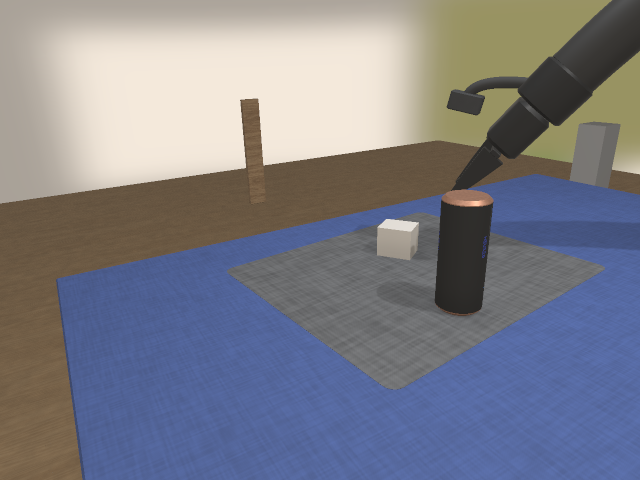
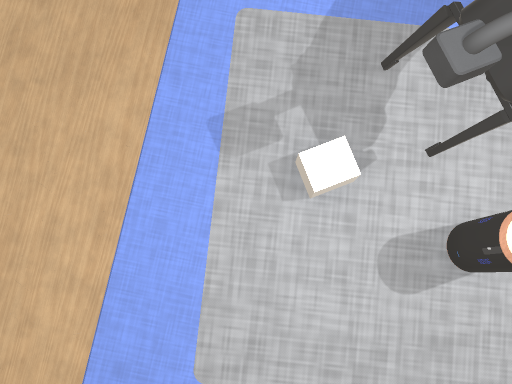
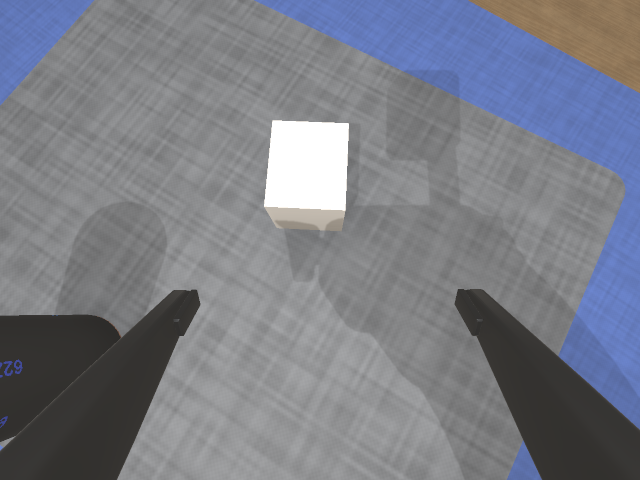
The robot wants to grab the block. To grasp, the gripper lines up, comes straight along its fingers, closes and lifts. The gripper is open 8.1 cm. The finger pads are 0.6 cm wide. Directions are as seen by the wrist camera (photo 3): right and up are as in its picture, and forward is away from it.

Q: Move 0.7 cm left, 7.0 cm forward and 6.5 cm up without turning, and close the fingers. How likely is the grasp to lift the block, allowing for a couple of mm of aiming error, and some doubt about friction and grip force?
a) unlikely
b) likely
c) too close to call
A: c
